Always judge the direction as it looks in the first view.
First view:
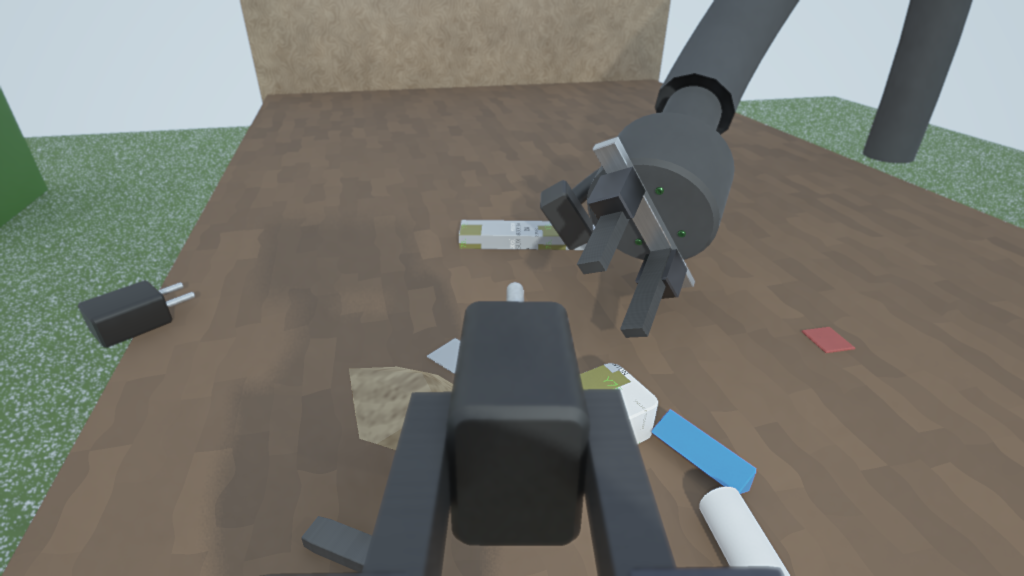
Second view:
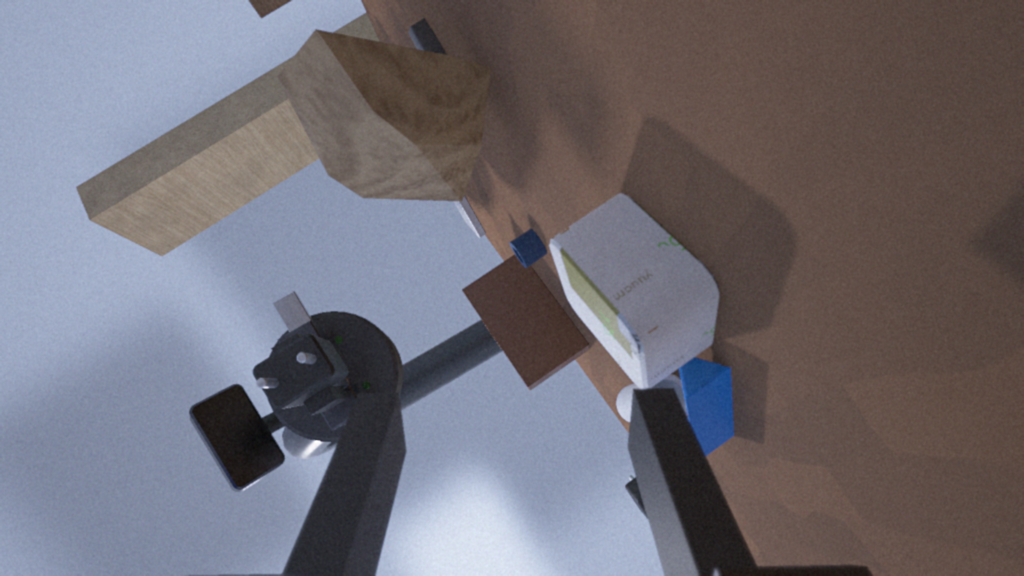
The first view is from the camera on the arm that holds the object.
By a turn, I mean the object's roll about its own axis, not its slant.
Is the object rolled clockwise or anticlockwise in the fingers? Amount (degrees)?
1.8° clockwise

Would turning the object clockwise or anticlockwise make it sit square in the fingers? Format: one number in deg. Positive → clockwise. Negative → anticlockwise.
-1.8

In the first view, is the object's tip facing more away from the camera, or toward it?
Away
